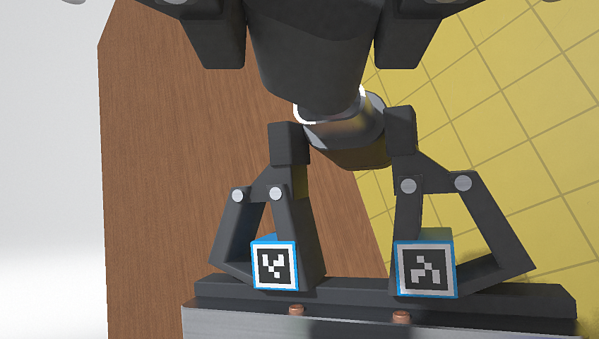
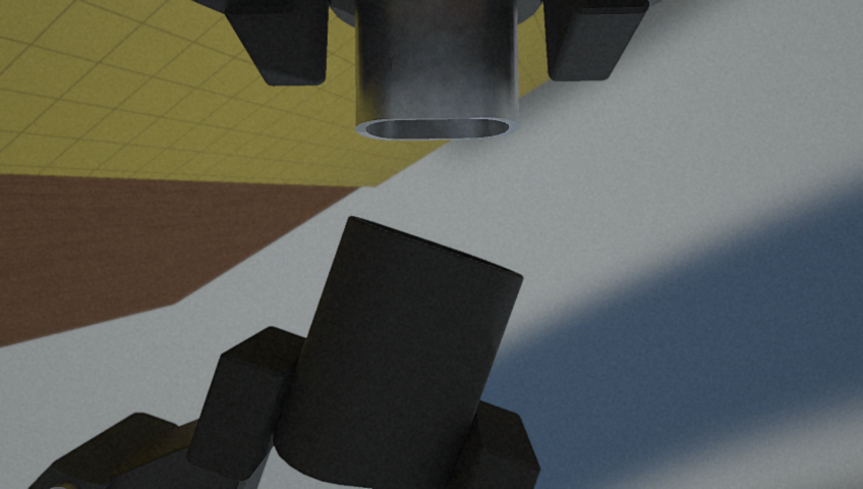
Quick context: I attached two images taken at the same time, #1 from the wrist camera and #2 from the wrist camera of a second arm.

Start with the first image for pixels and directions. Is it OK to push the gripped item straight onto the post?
Not yet. Tilt the gripped item's rear end 20° left and 3° down in the image, pivoting on its leading end. Roll it 25° counterclockwise, as seen from its rear end. Then push it straight on.
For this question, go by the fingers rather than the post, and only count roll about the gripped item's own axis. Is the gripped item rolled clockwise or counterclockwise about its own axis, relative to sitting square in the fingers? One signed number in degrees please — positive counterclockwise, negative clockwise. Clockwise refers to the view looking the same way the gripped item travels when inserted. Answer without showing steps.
-25
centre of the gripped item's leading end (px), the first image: (309, 78)
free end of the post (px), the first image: (327, 102)
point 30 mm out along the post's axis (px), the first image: (290, 57)
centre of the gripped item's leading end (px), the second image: (438, 245)
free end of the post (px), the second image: (437, 129)
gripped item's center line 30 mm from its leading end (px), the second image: (371, 436)
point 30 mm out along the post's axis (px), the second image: (439, 336)
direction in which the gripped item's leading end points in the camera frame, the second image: [0.33, -0.94, -0.04]
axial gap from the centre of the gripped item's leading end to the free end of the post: 16.9 mm
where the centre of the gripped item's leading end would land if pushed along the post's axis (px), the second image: (437, 130)
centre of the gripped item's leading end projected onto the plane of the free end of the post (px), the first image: (327, 101)
